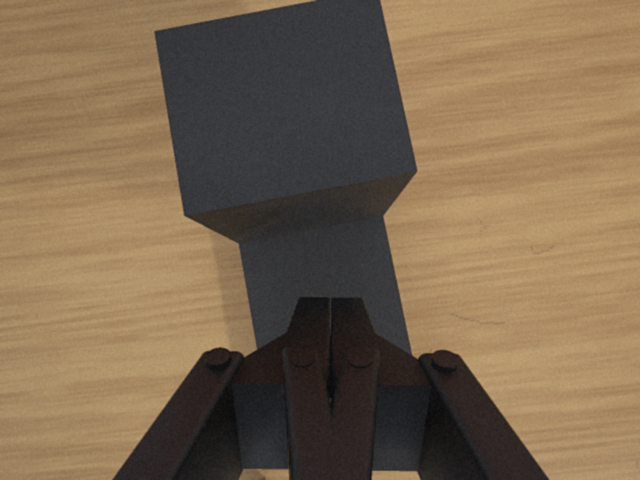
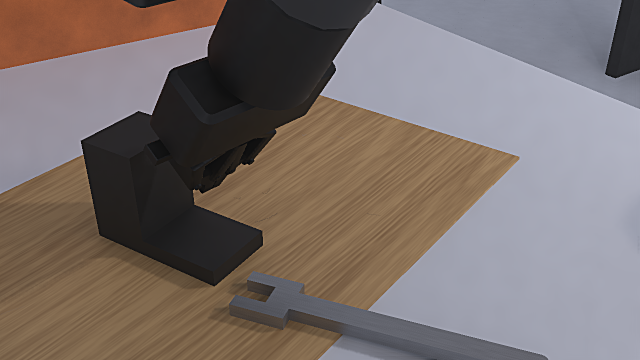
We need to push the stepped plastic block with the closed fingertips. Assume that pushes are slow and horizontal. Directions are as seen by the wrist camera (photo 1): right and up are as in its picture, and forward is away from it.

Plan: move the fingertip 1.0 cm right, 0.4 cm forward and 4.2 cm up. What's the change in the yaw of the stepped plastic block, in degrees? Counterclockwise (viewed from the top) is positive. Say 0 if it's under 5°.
16

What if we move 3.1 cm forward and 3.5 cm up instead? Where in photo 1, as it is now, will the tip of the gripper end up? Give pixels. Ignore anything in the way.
(327, 202)

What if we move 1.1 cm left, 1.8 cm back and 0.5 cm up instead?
(277, 333)

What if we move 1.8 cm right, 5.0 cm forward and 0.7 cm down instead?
(378, 329)

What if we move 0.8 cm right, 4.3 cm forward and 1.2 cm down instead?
(351, 347)

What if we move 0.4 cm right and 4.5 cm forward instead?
(337, 309)

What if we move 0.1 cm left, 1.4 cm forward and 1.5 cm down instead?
(325, 382)
